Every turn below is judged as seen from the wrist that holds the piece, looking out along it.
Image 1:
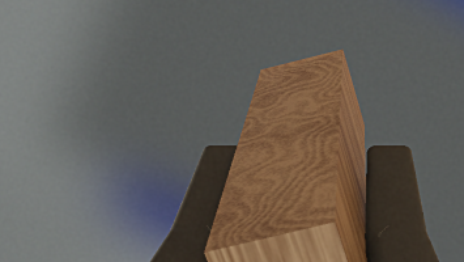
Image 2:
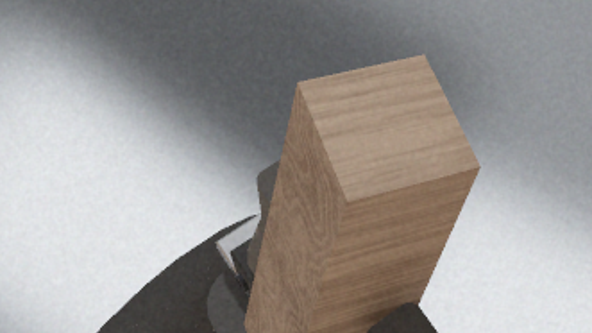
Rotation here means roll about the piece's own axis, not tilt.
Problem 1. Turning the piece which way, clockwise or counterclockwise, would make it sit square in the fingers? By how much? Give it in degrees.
14° clockwise
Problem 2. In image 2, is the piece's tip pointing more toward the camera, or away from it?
toward
